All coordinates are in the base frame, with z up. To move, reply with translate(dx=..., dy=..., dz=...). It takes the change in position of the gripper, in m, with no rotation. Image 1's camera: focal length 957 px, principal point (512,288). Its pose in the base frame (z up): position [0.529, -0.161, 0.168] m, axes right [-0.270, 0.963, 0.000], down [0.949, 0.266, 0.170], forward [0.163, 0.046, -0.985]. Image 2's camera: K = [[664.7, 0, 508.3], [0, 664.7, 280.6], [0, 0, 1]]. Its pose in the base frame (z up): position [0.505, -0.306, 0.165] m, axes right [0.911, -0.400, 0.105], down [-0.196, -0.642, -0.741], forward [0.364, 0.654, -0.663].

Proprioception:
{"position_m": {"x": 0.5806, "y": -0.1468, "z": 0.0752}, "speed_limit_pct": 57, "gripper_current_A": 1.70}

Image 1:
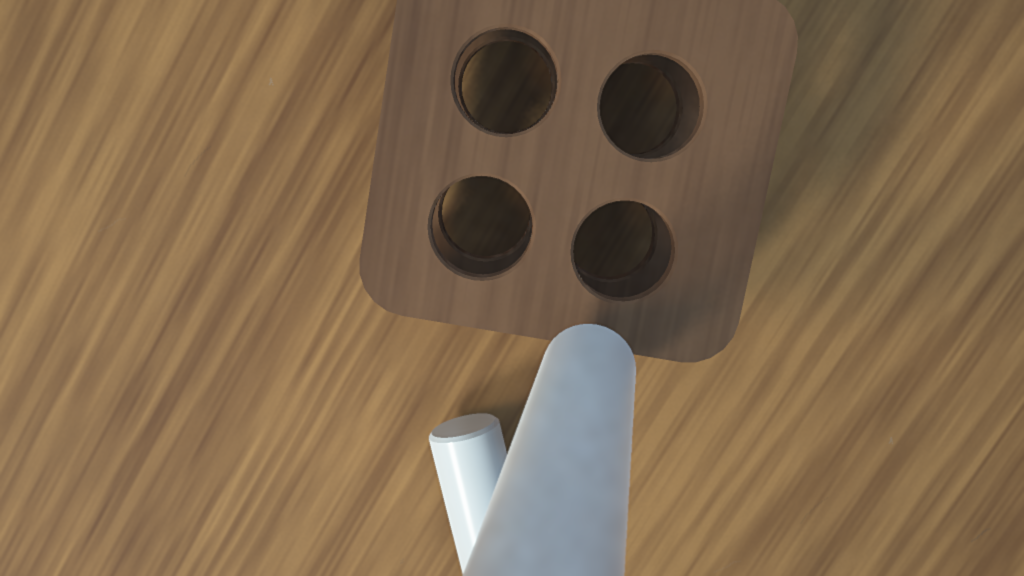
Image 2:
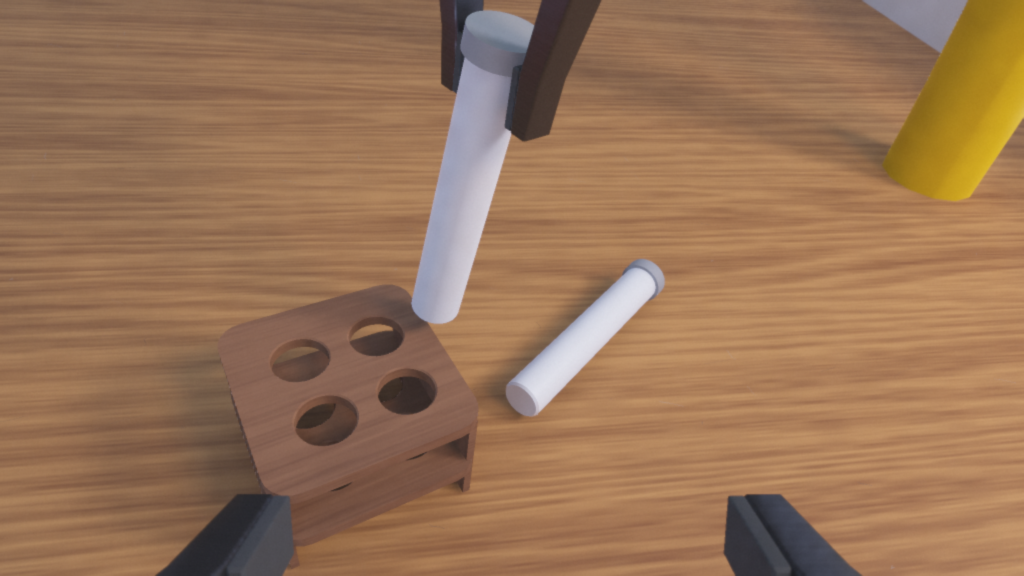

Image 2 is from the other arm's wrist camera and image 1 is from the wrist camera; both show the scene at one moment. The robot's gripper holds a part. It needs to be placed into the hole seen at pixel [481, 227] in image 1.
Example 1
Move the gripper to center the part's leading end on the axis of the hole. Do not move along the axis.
translate(dx=-0.0197, dy=-0.0276, dz=0.0000)
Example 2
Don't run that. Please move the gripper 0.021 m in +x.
translate(dx=0.0210, dy=0.0000, dz=0.0000)
